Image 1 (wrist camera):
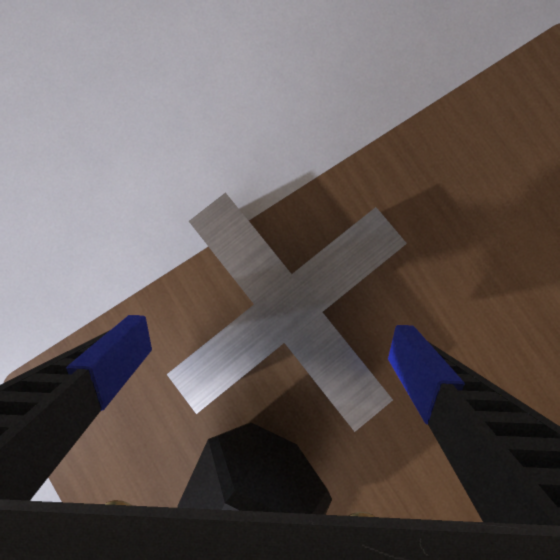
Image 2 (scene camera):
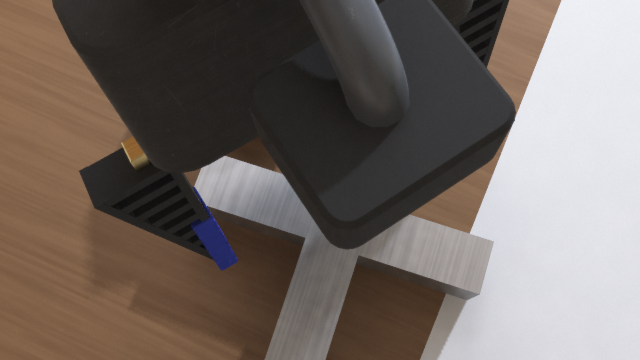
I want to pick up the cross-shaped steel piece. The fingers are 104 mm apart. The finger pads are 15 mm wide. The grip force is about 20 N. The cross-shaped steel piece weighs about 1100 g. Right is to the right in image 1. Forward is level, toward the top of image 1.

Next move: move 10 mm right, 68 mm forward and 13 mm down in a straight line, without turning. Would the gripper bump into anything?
Yes.
